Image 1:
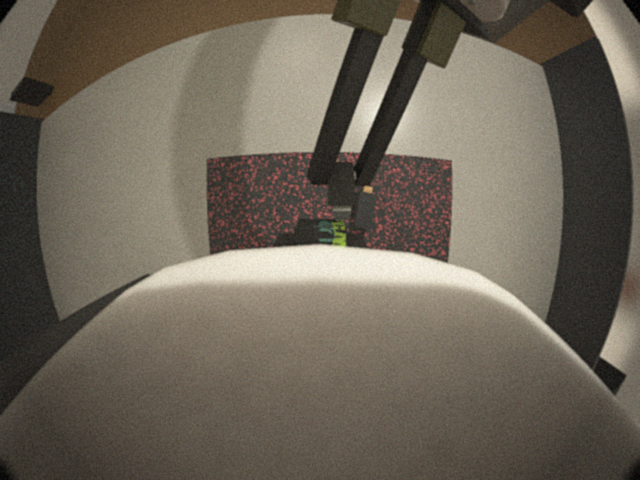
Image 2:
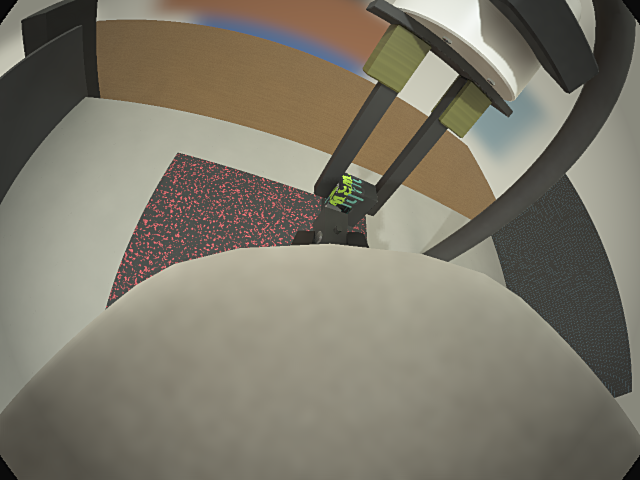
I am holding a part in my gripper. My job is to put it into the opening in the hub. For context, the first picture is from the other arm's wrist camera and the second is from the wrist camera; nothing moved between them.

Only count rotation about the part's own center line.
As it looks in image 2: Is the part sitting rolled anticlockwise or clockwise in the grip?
Clockwise
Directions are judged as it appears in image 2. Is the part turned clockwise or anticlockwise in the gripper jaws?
Clockwise
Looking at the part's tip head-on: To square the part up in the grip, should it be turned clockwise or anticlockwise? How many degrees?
26 degrees clockwise
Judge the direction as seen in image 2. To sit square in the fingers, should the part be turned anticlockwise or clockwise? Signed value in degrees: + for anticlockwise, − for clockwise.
26
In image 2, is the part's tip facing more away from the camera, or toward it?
Away
